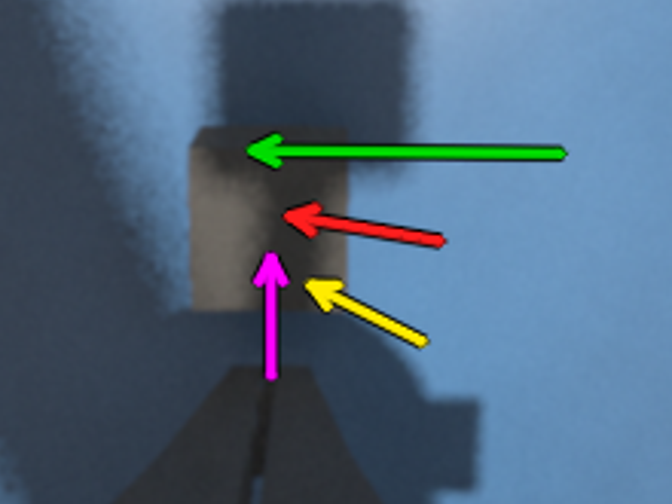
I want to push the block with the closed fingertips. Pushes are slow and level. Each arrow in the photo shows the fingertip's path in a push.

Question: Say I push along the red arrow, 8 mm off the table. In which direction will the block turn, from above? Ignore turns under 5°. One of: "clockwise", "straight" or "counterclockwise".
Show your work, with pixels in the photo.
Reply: The push goes from (439, 241) to (290, 216).
In the photo, it goes mostly left.
The center of mass is at (271, 215).
The push's line passes through the center of mass.
Pushing left, through the center of mass, slides it with almost no turn.
Answer: straight
